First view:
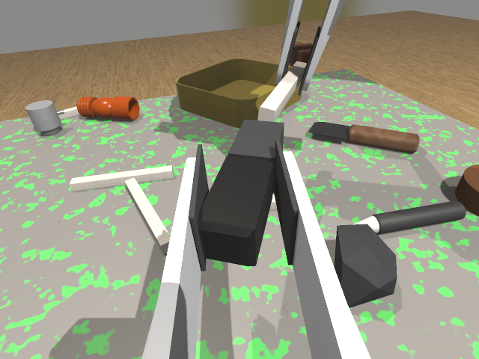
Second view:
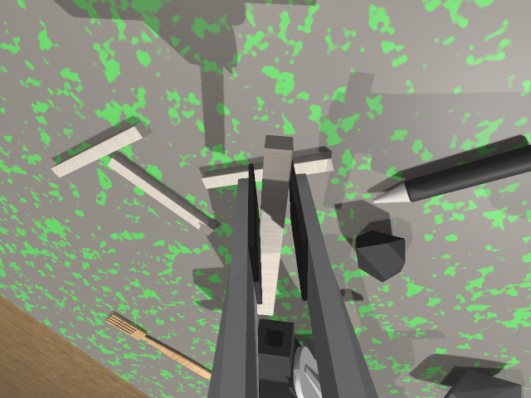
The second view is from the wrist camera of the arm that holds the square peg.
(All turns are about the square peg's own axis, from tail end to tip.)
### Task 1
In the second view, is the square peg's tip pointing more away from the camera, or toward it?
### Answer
Away
